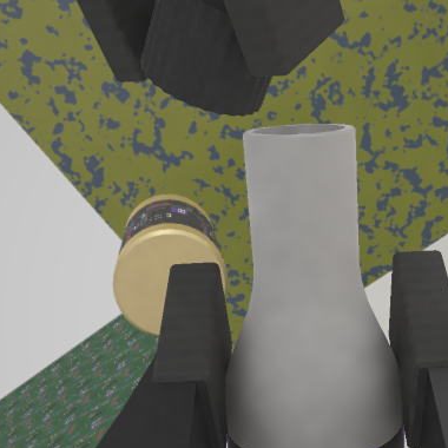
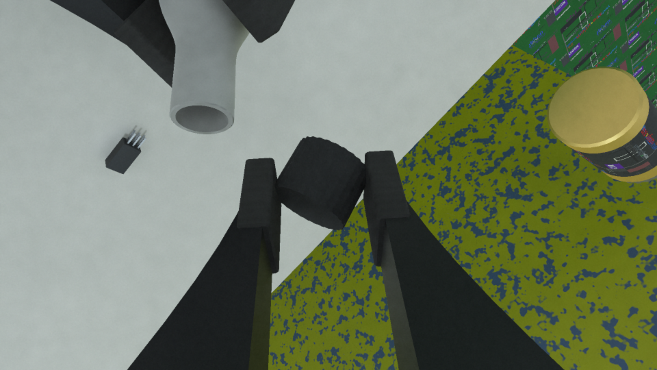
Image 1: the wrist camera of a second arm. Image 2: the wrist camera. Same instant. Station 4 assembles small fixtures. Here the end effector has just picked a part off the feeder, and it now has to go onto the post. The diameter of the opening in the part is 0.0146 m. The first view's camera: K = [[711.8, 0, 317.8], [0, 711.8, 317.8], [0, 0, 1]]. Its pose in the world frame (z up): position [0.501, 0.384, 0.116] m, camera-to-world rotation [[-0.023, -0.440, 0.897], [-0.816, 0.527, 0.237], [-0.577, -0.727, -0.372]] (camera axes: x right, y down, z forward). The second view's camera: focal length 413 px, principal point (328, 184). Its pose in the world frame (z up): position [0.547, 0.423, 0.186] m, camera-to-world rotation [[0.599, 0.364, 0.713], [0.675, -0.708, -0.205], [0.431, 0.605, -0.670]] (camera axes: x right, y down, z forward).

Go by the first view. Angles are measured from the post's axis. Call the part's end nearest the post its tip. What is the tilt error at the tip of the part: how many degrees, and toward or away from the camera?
21° away from the camera
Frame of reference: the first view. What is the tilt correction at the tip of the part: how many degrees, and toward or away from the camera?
21° toward the camera
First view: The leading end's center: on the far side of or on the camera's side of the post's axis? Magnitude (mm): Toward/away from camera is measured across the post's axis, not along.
30.7 mm to the far side
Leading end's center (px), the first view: (202, 82)
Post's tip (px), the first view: (298, 129)
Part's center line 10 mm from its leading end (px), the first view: (221, 23)
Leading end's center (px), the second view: (334, 160)
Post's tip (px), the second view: (202, 119)
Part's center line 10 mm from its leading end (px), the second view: (316, 193)
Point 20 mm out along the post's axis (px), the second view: (197, 202)
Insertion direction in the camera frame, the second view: [-0.06, -0.92, 0.38]
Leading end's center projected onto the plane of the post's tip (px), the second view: (333, 142)
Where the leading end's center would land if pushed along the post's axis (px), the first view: (206, 116)
